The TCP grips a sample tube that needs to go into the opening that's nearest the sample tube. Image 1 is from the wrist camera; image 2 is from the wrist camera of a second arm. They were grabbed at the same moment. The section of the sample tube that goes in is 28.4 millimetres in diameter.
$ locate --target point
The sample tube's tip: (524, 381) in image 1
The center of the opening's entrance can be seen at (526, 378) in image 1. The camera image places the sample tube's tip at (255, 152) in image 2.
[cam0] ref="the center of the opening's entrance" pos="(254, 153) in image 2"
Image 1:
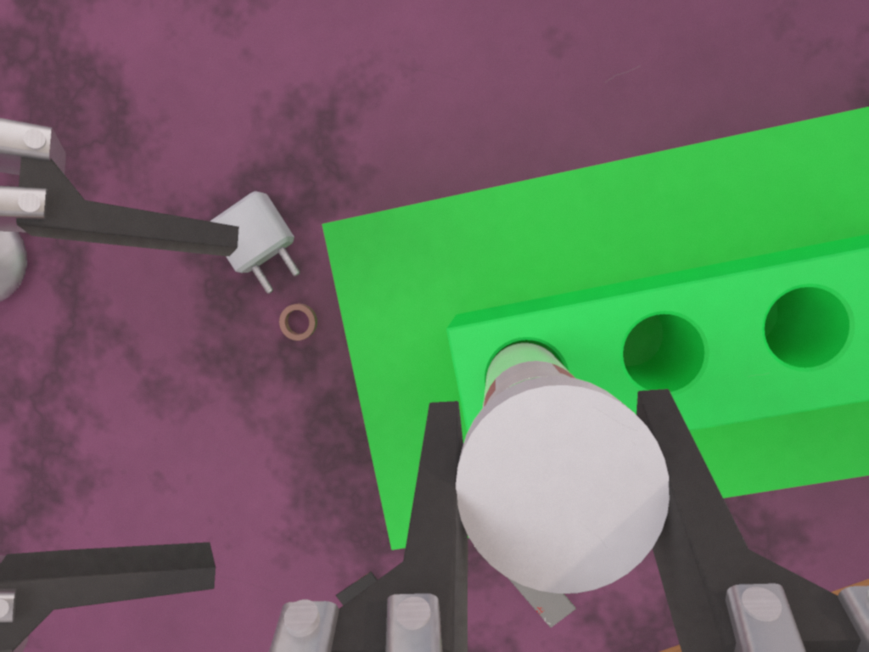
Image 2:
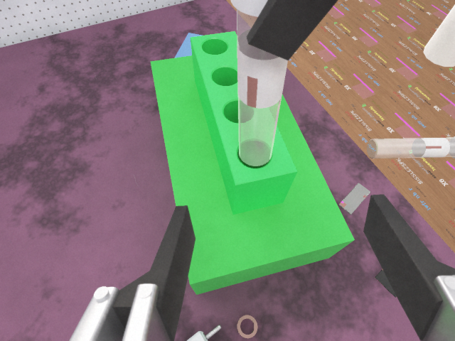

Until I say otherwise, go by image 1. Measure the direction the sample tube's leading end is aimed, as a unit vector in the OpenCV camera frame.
[0.09, -0.04, 0.99]
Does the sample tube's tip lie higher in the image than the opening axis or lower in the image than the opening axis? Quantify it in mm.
0.5 mm lower
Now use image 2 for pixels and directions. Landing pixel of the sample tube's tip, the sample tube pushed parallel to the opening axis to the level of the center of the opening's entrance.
(255, 153)
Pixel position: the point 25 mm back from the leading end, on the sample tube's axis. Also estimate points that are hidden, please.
(256, 134)
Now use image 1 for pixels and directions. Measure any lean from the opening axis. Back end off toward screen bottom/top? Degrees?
Toward screen top, 3°
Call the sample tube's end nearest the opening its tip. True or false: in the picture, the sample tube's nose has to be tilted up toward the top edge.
True
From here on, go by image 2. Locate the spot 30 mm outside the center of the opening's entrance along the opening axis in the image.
(258, 131)
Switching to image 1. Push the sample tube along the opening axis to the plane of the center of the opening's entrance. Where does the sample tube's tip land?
(524, 380)
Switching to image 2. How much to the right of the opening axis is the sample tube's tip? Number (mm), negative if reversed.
0.7
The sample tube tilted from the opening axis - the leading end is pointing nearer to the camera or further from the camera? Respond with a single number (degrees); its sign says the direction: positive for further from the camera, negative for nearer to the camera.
1
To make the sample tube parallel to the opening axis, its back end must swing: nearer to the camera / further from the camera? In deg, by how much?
1 deg further
